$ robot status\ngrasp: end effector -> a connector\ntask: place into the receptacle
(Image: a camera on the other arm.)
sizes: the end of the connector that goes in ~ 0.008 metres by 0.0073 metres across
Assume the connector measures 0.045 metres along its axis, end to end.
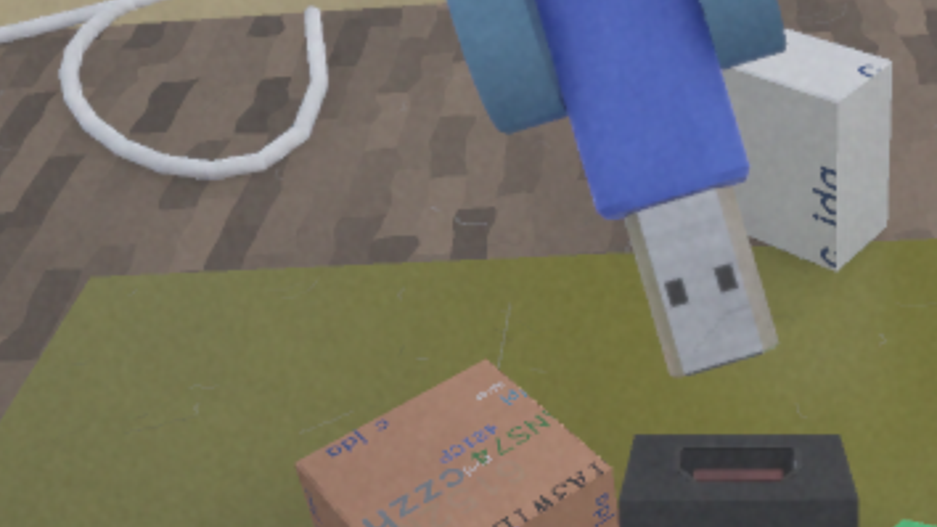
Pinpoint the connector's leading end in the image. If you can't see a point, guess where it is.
(725, 361)
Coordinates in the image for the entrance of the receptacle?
(737, 464)
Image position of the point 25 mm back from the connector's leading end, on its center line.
(626, 24)
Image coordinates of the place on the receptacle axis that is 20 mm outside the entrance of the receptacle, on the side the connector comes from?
(737, 189)
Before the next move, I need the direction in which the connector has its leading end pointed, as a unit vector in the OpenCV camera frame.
[0.28, 0.96, -0.04]
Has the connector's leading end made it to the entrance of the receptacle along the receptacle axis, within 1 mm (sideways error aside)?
No
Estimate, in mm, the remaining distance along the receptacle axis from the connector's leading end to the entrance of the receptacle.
7.9 mm
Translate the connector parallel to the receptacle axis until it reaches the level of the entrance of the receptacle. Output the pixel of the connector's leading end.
(725, 469)
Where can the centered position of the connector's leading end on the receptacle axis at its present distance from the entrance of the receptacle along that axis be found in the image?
(737, 357)
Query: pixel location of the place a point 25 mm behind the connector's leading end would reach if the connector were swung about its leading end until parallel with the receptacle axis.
(725, 4)
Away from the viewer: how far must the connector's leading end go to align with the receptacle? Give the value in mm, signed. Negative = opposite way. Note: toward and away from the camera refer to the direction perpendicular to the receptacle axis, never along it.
1.1
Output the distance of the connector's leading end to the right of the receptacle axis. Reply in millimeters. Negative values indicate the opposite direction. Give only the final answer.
-0.9
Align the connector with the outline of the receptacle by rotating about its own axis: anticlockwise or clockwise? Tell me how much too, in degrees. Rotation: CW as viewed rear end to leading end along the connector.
Clockwise, 1°
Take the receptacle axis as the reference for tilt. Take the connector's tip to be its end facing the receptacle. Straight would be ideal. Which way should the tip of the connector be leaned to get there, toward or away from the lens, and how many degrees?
Away from the lens, 9°
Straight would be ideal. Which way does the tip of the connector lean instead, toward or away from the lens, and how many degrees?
Toward the lens, 9°
